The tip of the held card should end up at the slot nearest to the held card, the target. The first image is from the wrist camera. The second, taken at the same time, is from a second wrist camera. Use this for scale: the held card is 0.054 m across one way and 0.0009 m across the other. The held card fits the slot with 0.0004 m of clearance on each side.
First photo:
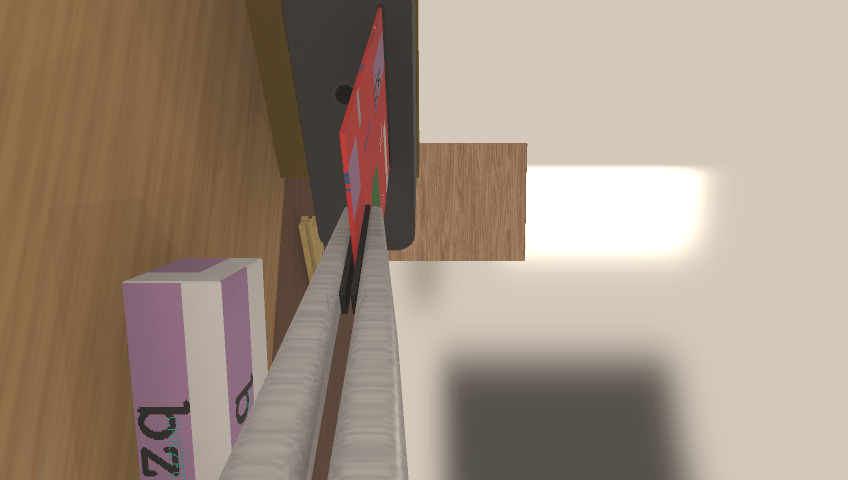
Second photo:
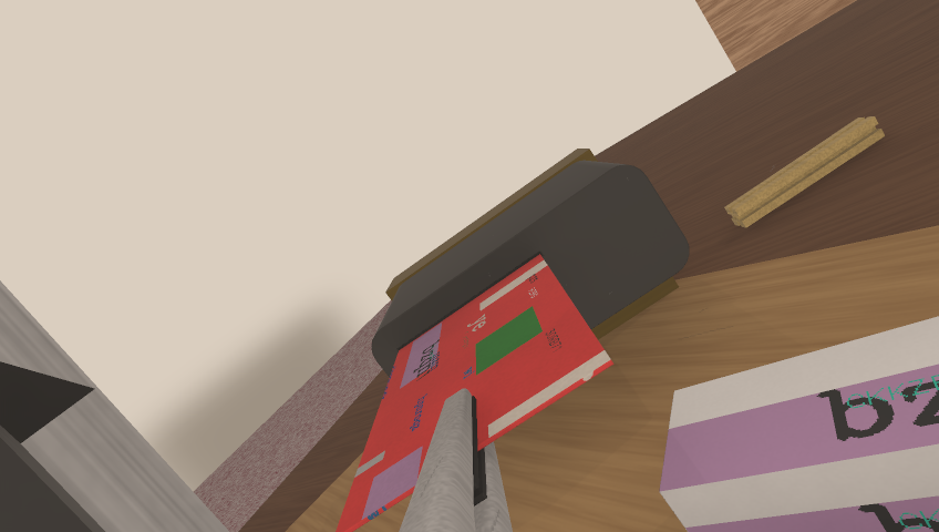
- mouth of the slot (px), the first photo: (384, 94)
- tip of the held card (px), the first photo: (384, 95)
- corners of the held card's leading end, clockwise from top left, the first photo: (378, 12), (381, 12), (389, 164), (386, 164)
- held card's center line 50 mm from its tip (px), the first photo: (371, 171)
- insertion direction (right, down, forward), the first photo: [0.00, -0.61, 0.79]
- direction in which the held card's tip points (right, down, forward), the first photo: [0.00, -0.61, 0.79]
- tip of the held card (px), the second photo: (468, 304)
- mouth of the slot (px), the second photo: (468, 303)
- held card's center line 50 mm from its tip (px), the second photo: (468, 366)
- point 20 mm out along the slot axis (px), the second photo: (468, 323)
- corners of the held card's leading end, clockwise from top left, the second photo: (402, 348), (536, 256), (537, 258), (404, 350)
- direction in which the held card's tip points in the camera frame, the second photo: [0.00, -0.21, 0.98]
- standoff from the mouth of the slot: 0.9 mm
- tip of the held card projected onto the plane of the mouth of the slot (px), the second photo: (468, 303)
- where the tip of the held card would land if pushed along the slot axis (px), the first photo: (384, 94)
